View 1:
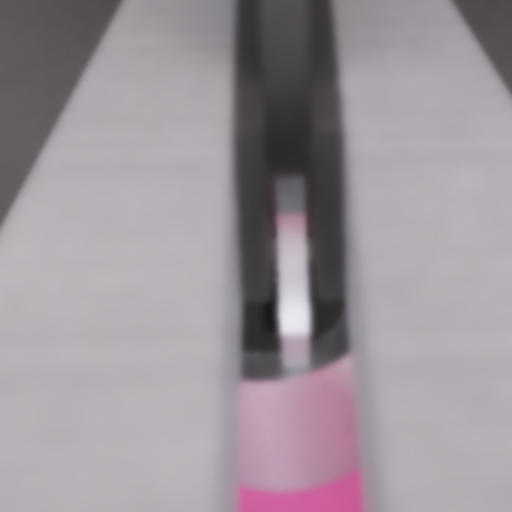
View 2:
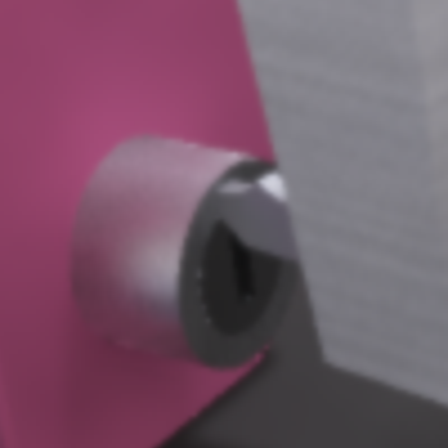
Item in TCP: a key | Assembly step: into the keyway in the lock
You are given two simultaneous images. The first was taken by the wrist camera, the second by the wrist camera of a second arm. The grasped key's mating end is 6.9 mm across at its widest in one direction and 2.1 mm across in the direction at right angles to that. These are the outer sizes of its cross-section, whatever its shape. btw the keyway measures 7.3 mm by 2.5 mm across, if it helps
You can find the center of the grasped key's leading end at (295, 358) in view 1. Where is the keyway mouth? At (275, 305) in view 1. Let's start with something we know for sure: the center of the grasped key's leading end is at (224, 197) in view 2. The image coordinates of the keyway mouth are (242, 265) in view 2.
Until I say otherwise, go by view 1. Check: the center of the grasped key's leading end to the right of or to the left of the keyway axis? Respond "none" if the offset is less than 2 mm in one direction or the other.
none
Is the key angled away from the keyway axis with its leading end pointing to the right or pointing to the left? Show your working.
Leading end at (295, 358)
30 mm back along its center line: (285, 41)
If it were straight, that would be at (241, 46)
The difference has a component of 43.5 px to the right
At about 13.15 px/mm, that's 43.5 / 13.15 = 3.3 mm
Its back end leans asin(3.3 / 30) = 6° that way, so its leading end points to the left
So: Left
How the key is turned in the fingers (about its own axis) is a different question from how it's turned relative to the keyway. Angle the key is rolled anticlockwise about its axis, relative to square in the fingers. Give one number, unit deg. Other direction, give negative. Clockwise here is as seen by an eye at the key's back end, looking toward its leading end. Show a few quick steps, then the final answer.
Across its leading end, its midline runs from (283, 359) to (308, 358)
Square in the fingers, that would run from (283, 359) to (308, 358)
So it's rolled about 0°
So: 0
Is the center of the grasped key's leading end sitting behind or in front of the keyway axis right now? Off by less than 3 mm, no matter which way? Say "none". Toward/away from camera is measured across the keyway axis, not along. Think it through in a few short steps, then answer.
View 1: leading end at (295, 358), keyway at (275, 305)
View 2: leading end at (224, 197), keyway at (242, 265)
Let g be the gap along the axis, d the offset away from view 1's camera, and s the offset to the right in view 1
s ≈ 0.9 mm
In view 1 it looks -4.5 mm out along the axis: 0.79 g + 0.62 d = -4.5
In view 2 it looks -5.5 mm across the axis (down is positive): 0.78 d + 0.62 s = -5.5
Solving: g = 0.4 mm, d = -7.8 mm
So: In front
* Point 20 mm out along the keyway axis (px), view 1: (241, 111)
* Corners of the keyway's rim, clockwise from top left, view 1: (261, 280), (289, 277), (290, 330), (261, 334)
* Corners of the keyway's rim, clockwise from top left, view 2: (229, 235), (245, 223), (254, 295), (238, 307)
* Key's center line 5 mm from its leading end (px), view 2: (267, 210)
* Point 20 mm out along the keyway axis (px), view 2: (432, 310)
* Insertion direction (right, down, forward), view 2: [-0.87, -0.26, 0.41]
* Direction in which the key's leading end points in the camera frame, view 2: [-0.82, -0.32, 0.48]
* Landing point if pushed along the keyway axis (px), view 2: (221, 196)
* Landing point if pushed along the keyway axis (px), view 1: (296, 361)
